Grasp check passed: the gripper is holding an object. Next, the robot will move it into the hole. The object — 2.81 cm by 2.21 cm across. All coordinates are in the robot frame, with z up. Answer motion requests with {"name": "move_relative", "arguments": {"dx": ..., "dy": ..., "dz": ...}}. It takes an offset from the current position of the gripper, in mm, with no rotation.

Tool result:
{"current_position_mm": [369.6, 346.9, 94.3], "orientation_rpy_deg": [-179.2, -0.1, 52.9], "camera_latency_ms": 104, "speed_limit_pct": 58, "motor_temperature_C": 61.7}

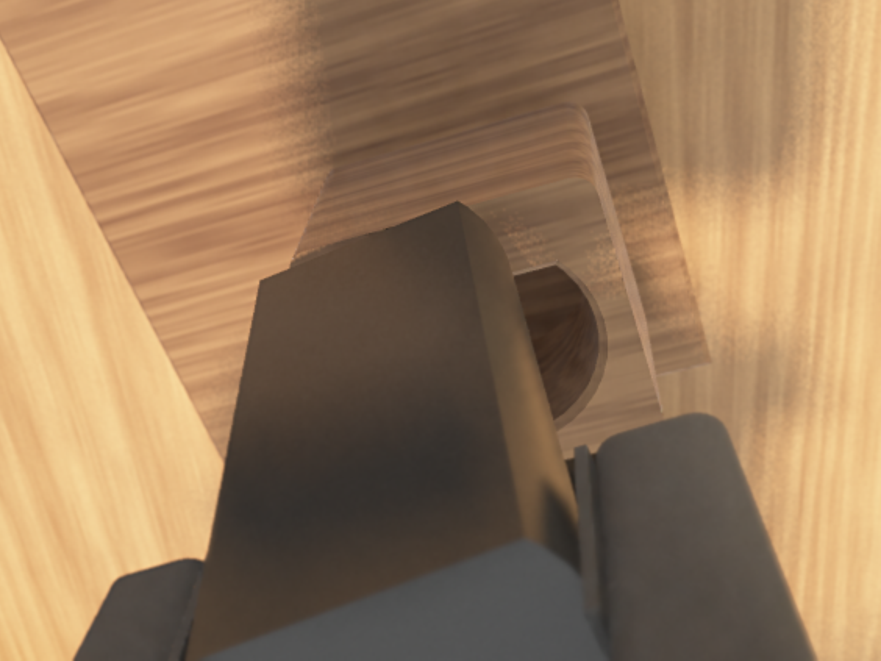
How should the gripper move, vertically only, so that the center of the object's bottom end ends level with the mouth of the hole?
{"name": "move_relative", "arguments": {"dx": 0.0, "dy": 0.0, "dz": -9.2}}
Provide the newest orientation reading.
[-179.2, -0.1, 52.9]
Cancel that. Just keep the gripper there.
{"name": "move_relative", "arguments": {"dx": 0.0, "dy": 0.0, "dz": 0.0}}
